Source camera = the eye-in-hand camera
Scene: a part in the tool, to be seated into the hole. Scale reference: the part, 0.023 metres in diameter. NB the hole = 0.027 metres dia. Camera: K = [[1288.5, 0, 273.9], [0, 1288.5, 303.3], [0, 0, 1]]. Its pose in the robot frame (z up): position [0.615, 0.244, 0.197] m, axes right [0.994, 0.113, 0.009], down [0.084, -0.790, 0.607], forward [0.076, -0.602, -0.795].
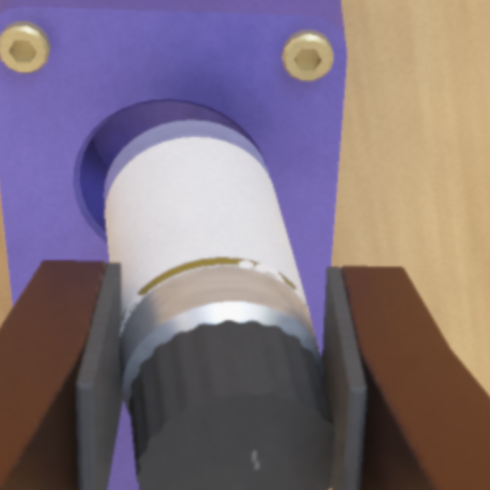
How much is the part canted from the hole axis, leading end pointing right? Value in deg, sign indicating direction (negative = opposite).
-8.3
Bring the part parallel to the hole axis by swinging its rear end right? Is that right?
no
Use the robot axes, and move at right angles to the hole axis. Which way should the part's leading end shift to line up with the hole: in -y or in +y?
-y
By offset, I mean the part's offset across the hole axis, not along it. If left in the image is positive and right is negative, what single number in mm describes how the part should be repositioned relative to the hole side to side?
+2 mm
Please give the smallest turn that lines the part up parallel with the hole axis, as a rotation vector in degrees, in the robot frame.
[1, -8, 0]
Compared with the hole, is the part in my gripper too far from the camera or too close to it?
It's too close to the camera.
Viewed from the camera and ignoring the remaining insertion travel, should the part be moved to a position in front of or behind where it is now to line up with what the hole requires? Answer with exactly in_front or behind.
behind
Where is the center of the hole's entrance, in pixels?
[171, 186]
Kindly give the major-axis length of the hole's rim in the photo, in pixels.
185 px
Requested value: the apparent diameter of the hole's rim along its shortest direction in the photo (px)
156 px
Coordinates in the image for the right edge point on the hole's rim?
[263, 195]
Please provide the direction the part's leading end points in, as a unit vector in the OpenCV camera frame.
[-0.15, -0.60, 0.78]
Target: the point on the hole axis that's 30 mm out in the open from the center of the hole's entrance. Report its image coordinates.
[158, 312]
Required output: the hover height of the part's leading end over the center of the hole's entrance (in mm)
8 mm
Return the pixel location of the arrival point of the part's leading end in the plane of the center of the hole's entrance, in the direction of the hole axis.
[188, 156]
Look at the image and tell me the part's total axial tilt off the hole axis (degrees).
8.4°
